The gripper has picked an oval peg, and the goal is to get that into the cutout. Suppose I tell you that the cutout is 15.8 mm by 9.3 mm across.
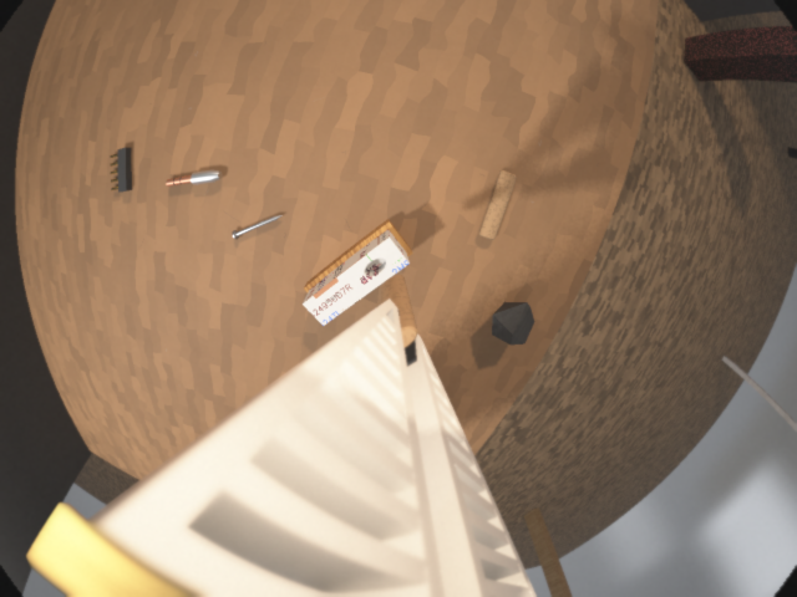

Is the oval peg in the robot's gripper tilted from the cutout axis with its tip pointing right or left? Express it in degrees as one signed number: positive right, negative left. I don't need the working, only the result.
0
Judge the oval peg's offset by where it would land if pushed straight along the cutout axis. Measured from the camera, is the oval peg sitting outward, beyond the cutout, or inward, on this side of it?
Inward
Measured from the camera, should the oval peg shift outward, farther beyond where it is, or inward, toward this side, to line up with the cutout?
Outward
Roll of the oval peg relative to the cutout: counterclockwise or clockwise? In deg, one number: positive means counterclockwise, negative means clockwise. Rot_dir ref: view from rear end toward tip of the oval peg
0
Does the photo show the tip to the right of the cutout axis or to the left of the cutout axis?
Right
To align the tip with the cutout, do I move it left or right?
Left
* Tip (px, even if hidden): (392, 284)
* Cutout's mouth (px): (375, 267)
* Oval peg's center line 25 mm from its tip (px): (395, 304)
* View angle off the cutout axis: 19°
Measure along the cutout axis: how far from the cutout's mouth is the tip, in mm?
Unclear at this size: about 24 to 45 mm. A closer look would help.
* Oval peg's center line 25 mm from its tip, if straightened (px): (395, 304)
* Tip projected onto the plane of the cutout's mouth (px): (389, 262)
